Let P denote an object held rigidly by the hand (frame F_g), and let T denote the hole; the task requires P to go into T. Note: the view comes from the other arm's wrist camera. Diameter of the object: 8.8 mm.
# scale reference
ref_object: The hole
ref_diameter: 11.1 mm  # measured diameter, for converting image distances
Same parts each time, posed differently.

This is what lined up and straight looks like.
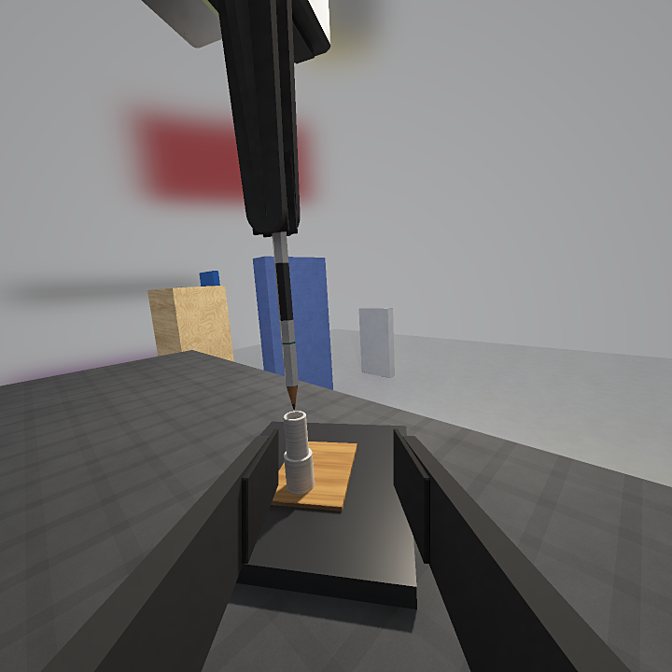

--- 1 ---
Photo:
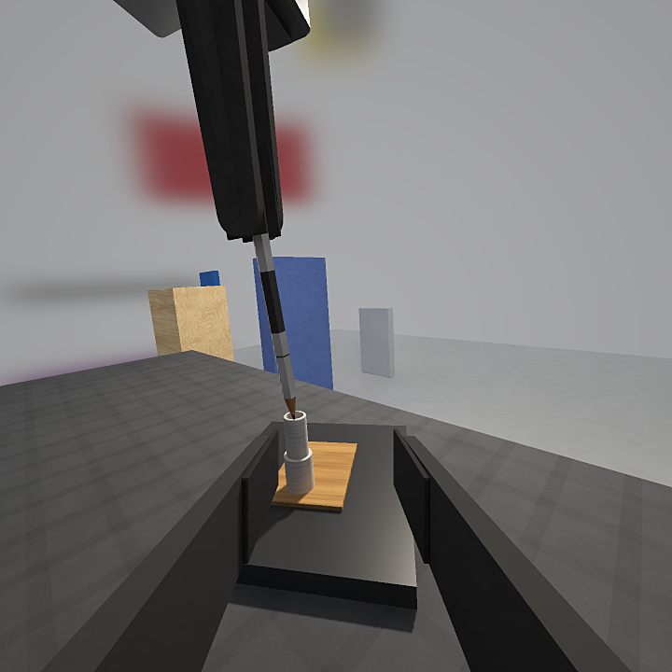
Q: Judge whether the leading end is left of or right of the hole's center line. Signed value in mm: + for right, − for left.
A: -1
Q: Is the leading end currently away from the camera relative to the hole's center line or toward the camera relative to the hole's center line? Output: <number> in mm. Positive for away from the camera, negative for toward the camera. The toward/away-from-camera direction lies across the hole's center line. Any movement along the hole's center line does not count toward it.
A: -7
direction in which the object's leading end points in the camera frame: [0.12, 0.94, 0.31]

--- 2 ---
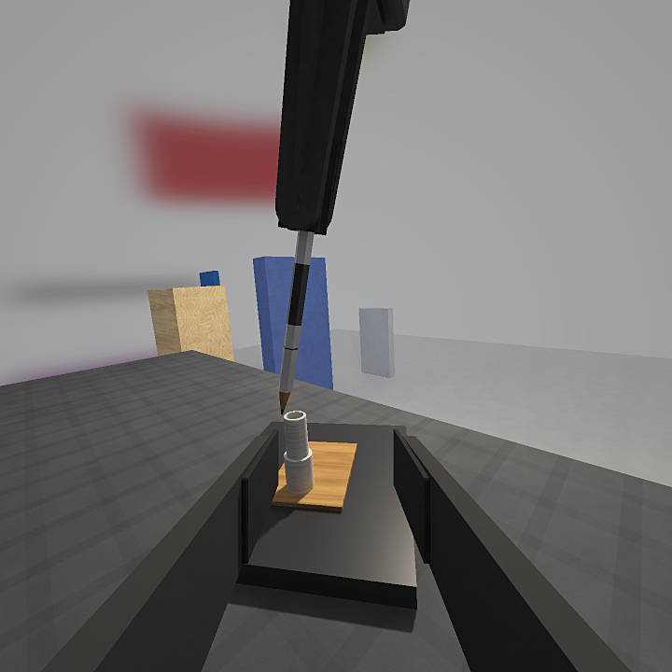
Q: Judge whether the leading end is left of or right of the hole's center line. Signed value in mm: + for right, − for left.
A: -8
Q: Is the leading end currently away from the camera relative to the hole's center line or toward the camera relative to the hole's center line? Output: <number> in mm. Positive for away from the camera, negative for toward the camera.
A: -7
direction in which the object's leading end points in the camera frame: [-0.16, 0.96, 0.25]

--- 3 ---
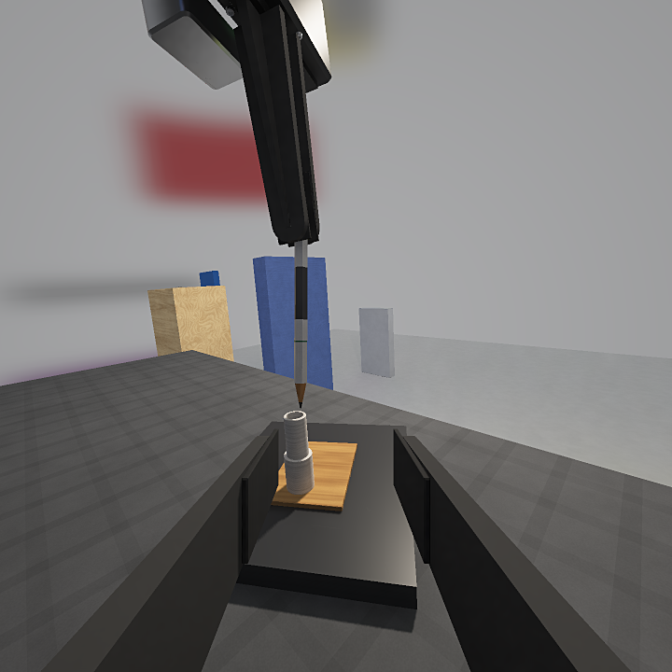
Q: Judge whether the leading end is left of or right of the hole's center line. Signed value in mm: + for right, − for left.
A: 4
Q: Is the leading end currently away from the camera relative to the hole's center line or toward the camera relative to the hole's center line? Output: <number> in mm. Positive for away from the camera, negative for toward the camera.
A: 3
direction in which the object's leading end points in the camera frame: [0.00, 1.00, 0.00]

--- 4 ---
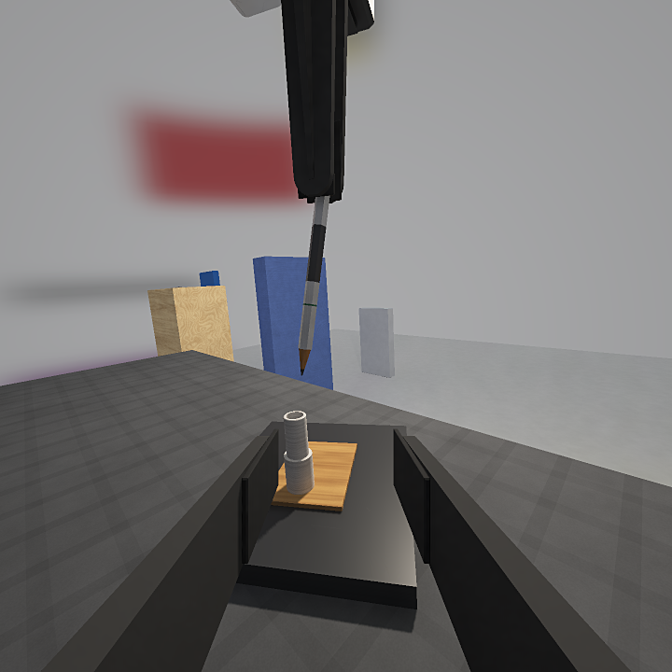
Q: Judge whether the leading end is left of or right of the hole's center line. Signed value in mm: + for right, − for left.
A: 6
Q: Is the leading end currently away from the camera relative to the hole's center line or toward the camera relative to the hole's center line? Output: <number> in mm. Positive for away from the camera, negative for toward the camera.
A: -3
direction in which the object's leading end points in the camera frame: [-0.12, 0.99, 0.05]

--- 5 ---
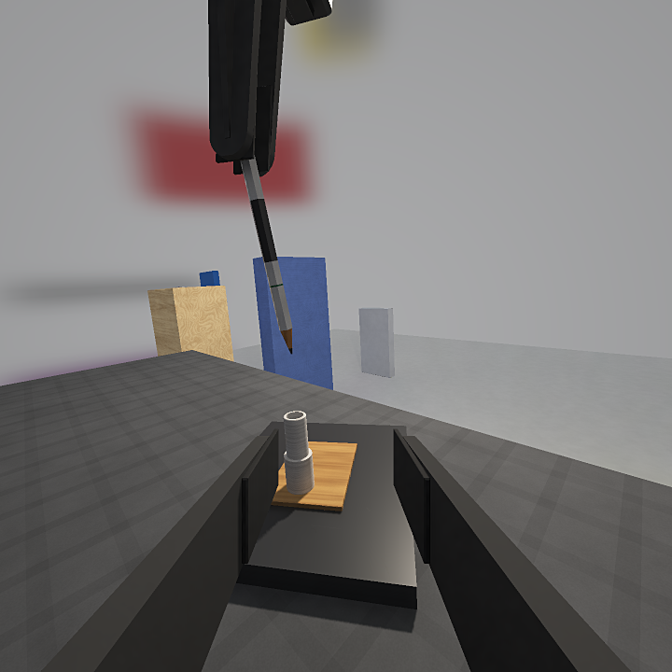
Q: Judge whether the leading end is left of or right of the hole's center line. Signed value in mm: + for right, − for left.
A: 1
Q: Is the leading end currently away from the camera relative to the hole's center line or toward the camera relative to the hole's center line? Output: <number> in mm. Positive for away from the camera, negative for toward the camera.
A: 4
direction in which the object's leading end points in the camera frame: [0.18, 0.95, 0.25]

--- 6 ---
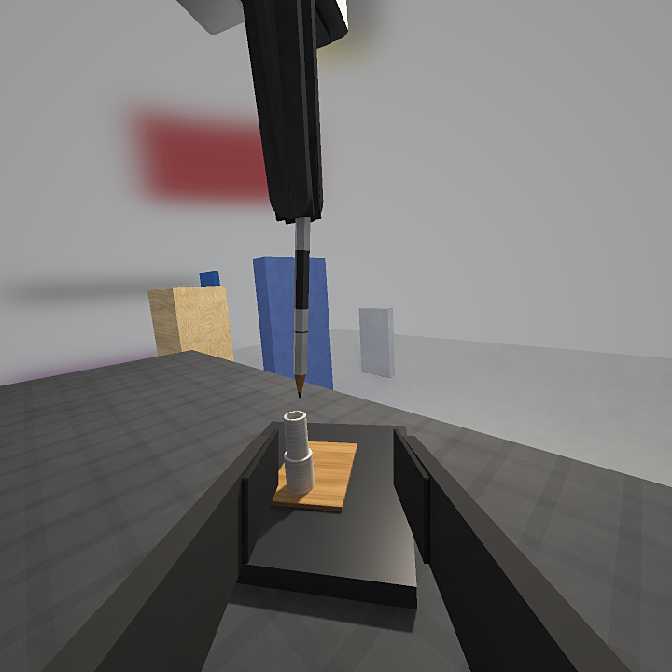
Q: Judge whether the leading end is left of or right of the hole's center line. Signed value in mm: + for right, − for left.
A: 4
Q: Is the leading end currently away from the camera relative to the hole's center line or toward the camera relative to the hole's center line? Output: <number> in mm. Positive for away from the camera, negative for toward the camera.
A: 2
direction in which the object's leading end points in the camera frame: [-0.04, 0.98, 0.22]
